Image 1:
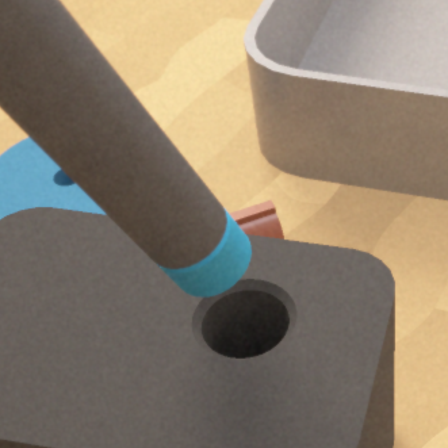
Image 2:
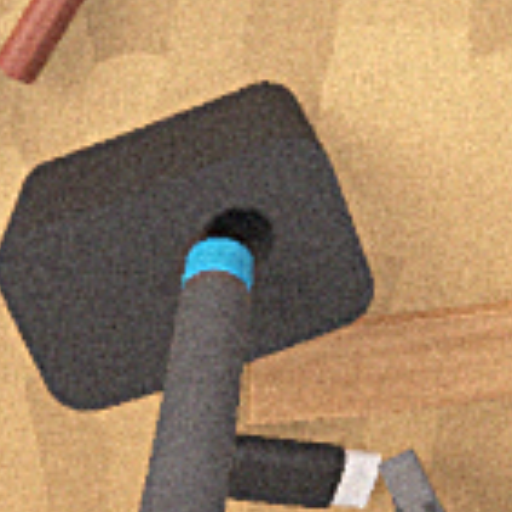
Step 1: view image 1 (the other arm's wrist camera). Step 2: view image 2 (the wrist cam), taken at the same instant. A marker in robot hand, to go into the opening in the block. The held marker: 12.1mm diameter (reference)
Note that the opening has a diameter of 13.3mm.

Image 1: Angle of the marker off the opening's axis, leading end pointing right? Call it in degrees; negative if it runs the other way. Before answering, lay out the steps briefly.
Leading end at [215, 263]
30 mm back along its center line: [103, 138]
If it were straight, that would be at [180, 97]
The difference has a component of 82.6 px left
At about 8.61 px/mm, that's 82.6 / 8.61 = 9.6 mm
Its tail end leans asin(9.6 / 30) = 19° that way, so its leading end points right
Answer: 19
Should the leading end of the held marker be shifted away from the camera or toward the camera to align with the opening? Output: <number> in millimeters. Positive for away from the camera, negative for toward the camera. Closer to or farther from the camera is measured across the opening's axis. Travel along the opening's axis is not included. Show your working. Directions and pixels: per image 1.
Image 1: leading end at [215, 263], opening at [244, 318]
Image 2: leading end at [220, 259], opening at [241, 243]
Let g be the gap along the axis, d the offset away from image 1's camera, and s the offset to the right in image 1
s ≈ -2.5 mm
In image 1 it looks 8.6 mm out along the axis: 0.64 g + 0.77 d + 0.01 s = 8.6
In image 2 it looks 2.2 mm out along the axis: 0.41 g - 0.74 d - 0.53 s = 2.2
Solving: g = 8.9 mm, d = 3.8 mm
Answer: -3.8
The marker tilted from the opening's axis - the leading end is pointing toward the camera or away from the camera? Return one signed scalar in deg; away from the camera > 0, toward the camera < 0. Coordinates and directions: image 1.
6
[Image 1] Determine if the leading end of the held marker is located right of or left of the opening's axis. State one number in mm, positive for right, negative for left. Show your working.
Leading end at [215, 263], opening at [244, 318]
Gap along the axis ≈ 8.9 mm
Pushed straight in, it lands at [224, 302]
Its miss has a component of 16.9 px left
Scale that way ≈ 6.69 px/mm
Offset = 16.9 / 6.69 = 2.5 mm
Answer: -2.5
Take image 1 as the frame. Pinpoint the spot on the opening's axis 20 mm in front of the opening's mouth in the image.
[226, 224]
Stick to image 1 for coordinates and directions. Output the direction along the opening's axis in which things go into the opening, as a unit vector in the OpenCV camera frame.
[-0.01, 0.69, 0.72]
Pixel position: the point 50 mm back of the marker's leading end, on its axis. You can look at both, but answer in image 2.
[187, 482]
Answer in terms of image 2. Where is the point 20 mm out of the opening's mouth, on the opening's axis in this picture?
[250, 289]
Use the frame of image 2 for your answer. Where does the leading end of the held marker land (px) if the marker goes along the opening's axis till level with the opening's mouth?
[217, 240]
